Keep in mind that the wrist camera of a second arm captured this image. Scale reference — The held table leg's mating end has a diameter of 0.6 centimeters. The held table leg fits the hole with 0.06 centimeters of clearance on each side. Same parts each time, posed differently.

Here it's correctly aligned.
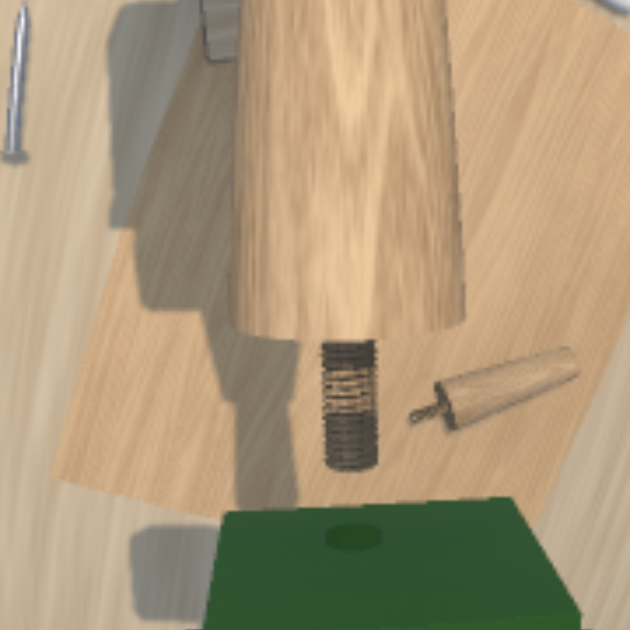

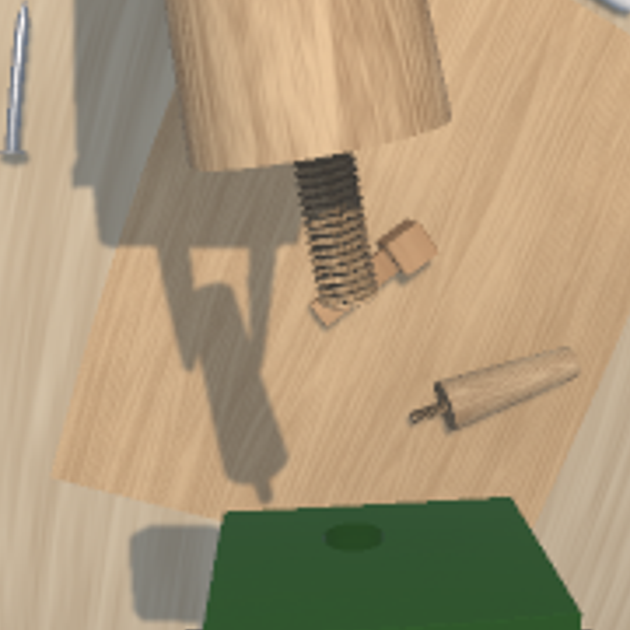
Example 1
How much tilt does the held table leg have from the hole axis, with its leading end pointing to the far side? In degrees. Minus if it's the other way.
10

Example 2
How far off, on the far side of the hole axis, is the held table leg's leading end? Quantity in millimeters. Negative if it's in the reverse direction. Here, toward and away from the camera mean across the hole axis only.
-4

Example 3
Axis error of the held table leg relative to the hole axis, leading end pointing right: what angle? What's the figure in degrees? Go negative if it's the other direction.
9

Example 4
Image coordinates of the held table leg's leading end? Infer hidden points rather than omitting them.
(349, 298)

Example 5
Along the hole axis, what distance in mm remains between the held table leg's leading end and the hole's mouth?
27 mm
